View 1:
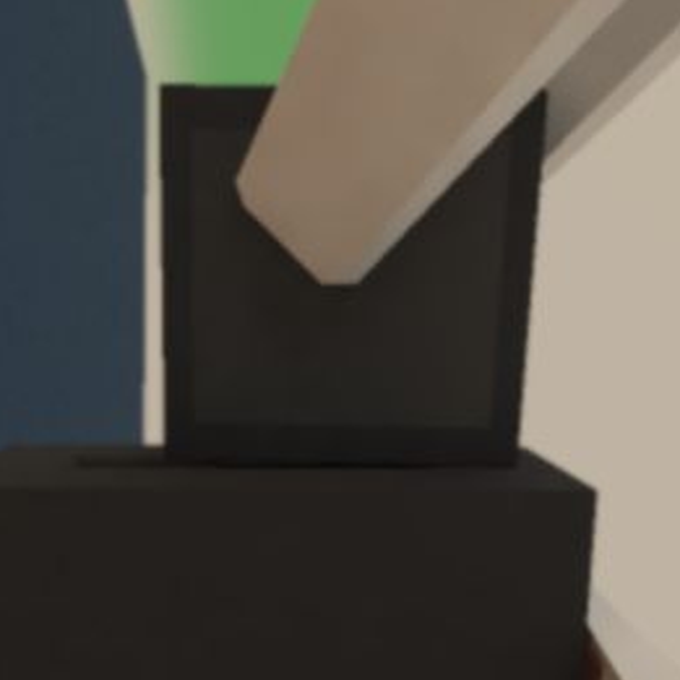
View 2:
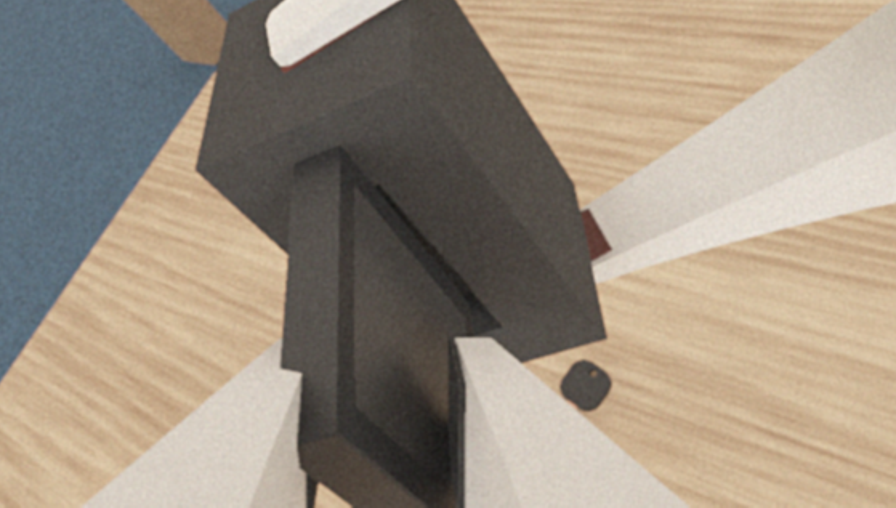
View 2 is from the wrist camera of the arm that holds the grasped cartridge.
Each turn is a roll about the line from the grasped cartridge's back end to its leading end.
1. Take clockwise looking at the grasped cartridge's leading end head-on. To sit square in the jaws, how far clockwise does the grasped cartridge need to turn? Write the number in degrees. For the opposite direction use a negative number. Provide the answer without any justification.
-28
